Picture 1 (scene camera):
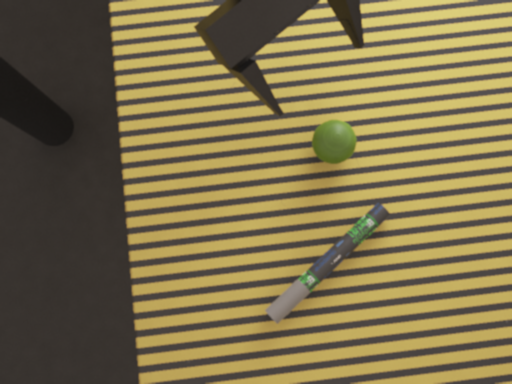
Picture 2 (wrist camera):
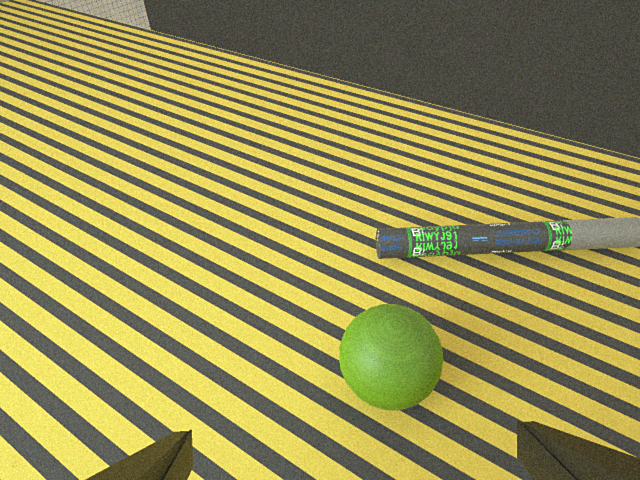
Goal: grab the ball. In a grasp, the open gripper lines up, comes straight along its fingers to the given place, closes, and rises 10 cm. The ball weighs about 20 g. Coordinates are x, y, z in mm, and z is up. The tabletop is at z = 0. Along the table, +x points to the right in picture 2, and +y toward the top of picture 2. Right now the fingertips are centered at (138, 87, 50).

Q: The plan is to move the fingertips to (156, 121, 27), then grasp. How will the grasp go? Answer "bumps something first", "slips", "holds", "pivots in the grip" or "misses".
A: slips
